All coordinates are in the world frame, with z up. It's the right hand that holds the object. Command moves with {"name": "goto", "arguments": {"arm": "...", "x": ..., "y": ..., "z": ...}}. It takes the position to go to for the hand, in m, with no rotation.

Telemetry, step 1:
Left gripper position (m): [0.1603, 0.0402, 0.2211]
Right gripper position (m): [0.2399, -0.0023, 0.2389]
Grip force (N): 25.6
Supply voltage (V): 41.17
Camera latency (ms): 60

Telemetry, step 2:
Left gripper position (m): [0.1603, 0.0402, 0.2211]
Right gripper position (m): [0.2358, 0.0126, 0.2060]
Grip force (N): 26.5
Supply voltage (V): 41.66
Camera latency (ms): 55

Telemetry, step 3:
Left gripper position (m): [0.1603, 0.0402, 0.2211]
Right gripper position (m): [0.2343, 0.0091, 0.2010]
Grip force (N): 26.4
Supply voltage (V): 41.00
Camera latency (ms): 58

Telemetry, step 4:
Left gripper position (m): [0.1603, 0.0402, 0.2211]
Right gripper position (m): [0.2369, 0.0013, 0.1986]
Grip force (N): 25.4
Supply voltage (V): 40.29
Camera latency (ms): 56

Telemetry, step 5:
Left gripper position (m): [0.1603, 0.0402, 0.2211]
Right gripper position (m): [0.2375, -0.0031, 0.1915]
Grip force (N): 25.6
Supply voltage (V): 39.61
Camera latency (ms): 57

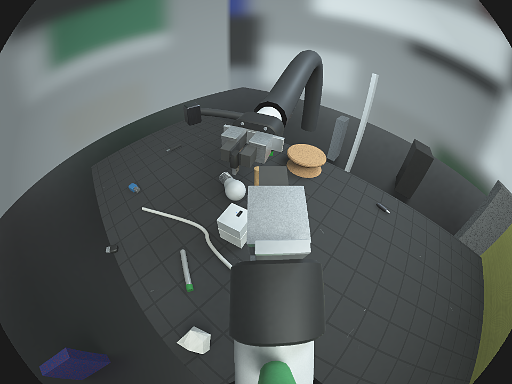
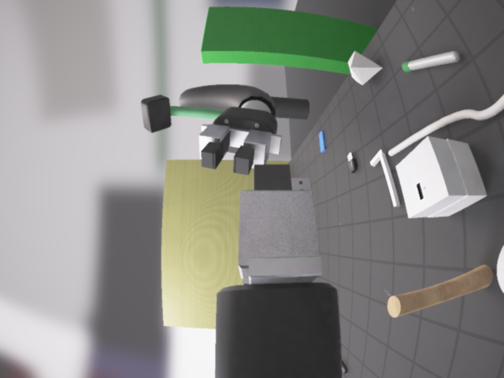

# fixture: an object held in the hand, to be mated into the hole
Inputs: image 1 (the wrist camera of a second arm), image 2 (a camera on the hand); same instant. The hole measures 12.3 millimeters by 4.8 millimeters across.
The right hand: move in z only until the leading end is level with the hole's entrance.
{"name": "goto", "arguments": {"arm": "right", "x": 0.2375, "y": -0.0031, "z": 0.1083}}
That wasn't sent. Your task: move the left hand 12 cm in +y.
{"name": "goto", "arguments": {"arm": "left", "x": 0.1603, "y": 0.1602, "z": 0.2211}}
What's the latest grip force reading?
25.6 N
